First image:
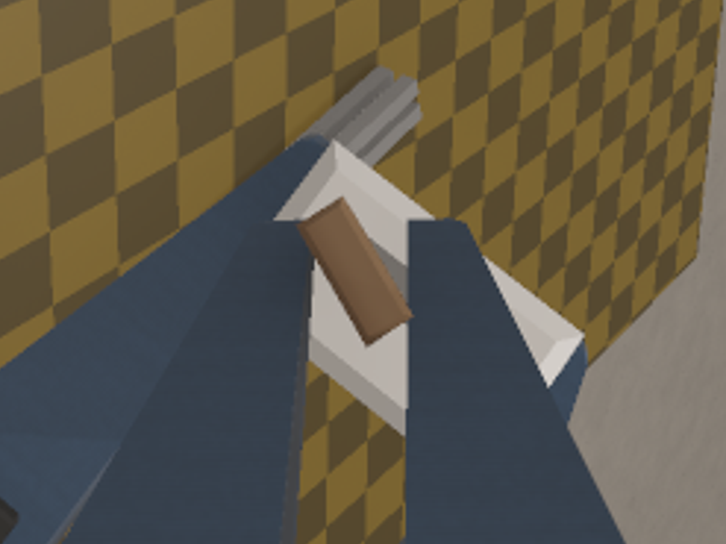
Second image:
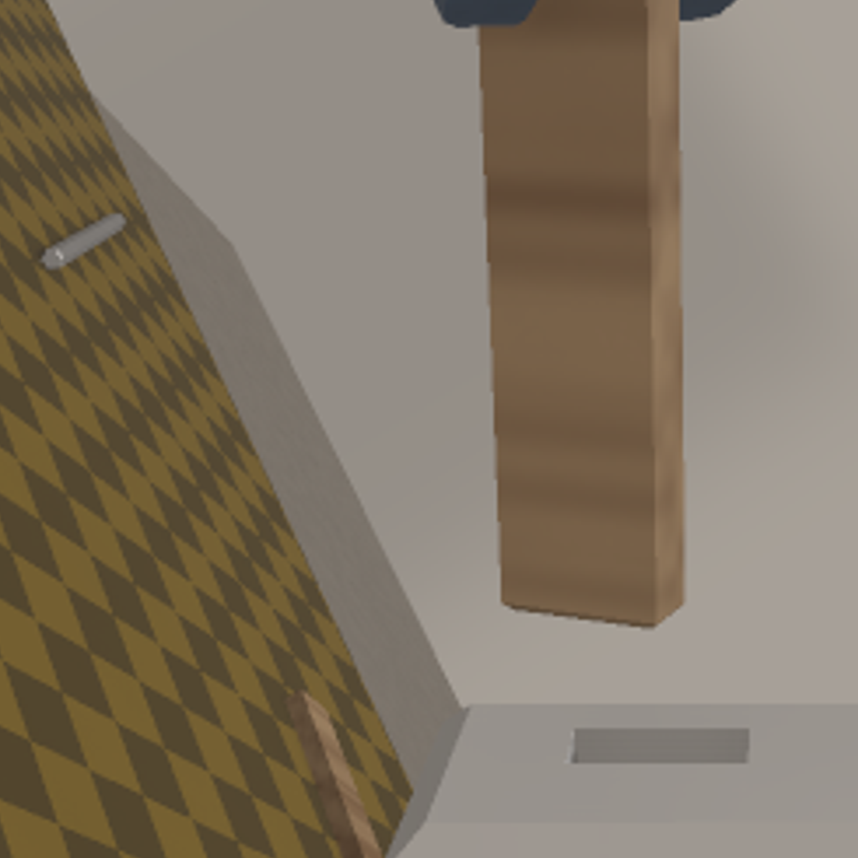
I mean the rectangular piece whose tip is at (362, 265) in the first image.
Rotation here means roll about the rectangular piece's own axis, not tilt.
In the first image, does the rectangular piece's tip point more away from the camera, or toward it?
away

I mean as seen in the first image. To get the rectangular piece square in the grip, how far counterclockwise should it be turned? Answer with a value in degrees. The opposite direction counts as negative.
-32

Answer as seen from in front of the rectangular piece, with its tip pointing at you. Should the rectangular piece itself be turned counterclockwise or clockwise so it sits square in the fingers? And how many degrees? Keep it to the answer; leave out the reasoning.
32° counterclockwise

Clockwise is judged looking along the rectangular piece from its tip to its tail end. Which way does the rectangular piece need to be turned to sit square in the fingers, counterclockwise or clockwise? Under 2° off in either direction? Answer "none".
counterclockwise
